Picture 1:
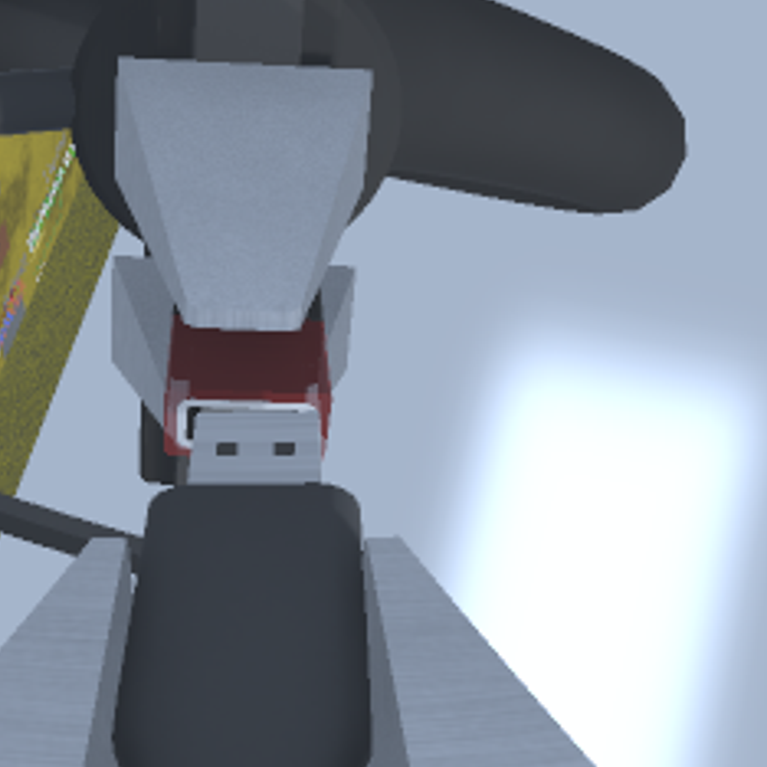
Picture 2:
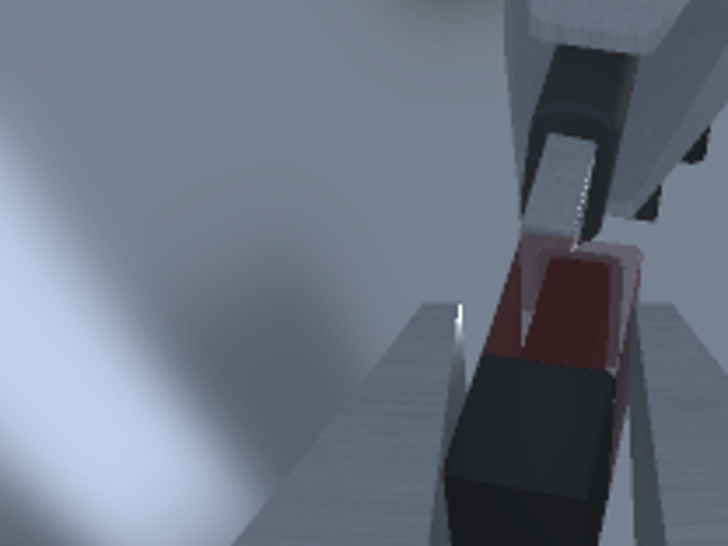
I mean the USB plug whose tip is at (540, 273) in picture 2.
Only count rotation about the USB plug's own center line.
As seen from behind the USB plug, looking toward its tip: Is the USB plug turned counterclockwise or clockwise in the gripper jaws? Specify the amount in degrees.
3.2 degrees counterclockwise
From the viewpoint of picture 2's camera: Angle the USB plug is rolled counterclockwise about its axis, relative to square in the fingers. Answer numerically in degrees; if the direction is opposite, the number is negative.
-3.2
